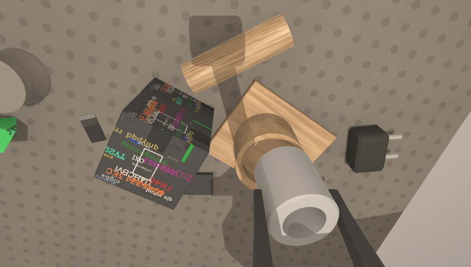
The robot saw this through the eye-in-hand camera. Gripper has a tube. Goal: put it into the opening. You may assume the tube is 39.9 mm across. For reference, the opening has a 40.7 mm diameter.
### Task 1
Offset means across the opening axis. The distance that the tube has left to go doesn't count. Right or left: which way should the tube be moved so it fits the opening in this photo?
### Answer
left
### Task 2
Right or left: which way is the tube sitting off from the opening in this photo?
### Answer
right
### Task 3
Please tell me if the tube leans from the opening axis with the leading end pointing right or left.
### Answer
Left
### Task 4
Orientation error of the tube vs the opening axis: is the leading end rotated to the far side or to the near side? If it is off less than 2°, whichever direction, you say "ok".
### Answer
Near side
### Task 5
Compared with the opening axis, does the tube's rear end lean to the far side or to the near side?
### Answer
Far side
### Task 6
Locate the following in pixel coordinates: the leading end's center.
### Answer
(282, 170)
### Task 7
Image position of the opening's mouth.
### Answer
(270, 165)
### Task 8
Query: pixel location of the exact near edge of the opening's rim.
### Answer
(263, 141)
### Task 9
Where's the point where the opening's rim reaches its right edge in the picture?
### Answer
(297, 157)
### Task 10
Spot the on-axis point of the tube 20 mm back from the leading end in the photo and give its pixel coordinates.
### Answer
(290, 190)
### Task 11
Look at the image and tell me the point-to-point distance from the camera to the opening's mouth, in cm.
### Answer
19.9 cm
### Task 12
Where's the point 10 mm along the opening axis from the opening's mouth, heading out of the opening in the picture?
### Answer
(272, 172)
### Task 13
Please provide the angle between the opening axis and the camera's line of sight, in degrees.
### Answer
34
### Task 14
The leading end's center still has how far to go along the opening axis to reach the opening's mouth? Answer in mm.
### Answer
11.5 mm
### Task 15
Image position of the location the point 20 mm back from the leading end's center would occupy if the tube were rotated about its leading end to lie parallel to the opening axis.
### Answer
(288, 188)
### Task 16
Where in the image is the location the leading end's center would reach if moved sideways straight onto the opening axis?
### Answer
(273, 174)
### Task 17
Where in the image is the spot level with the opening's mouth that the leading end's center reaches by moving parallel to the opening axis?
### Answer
(279, 161)
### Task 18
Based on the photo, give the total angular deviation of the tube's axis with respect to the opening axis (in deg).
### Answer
6
